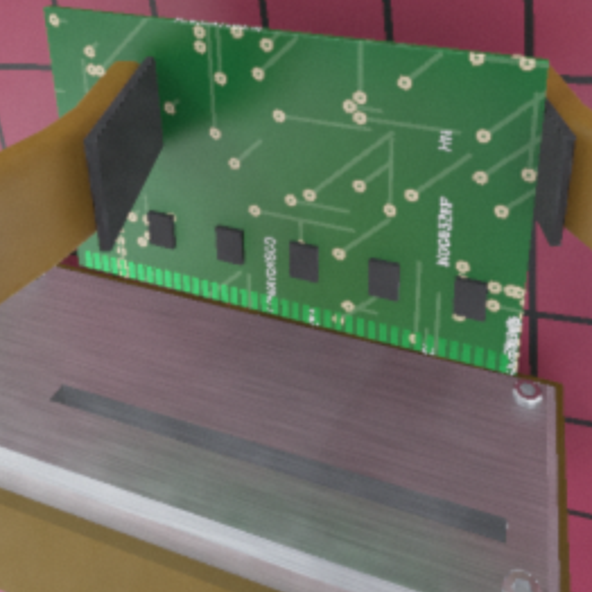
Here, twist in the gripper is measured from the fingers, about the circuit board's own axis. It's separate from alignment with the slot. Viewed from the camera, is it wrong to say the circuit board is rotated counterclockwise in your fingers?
Yes
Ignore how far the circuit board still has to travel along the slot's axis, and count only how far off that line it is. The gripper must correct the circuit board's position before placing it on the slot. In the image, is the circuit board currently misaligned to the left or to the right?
To the right
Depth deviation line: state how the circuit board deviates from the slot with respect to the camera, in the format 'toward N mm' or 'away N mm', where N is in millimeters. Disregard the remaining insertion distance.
away 8 mm
